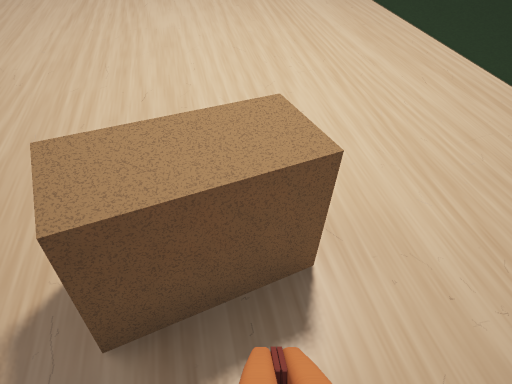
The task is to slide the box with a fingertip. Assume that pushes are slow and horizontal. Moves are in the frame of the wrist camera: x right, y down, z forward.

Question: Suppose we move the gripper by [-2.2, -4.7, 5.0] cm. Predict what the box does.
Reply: It slides, and turns counterclockwise by about 10° (seen from above).
